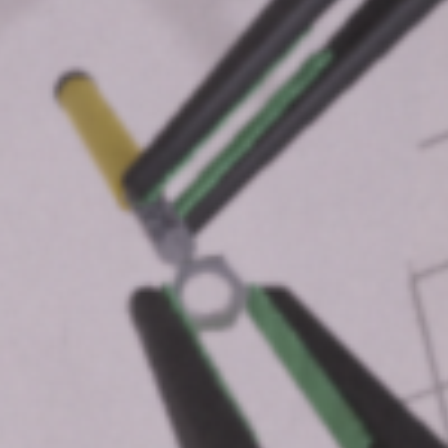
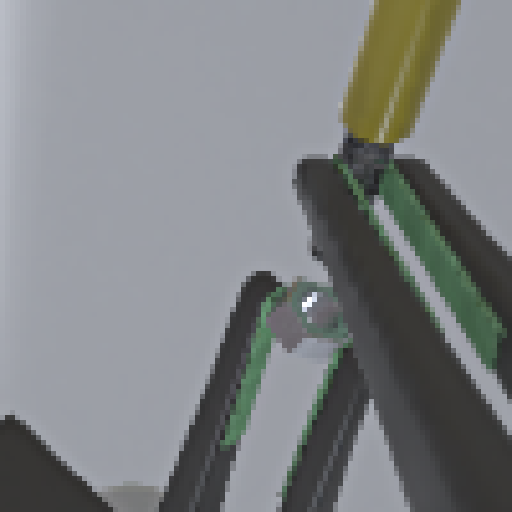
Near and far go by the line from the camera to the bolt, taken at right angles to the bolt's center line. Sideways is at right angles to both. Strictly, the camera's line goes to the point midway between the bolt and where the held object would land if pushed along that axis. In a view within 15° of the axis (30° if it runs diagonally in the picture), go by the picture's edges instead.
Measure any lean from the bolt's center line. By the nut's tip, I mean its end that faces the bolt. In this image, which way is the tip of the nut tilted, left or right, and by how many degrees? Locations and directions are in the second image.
Right, 21 degrees

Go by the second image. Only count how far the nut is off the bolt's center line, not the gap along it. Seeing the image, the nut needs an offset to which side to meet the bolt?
The left

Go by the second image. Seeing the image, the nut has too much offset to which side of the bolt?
The right

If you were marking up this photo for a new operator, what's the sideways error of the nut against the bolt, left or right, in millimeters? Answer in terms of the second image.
Right, 1.1 mm
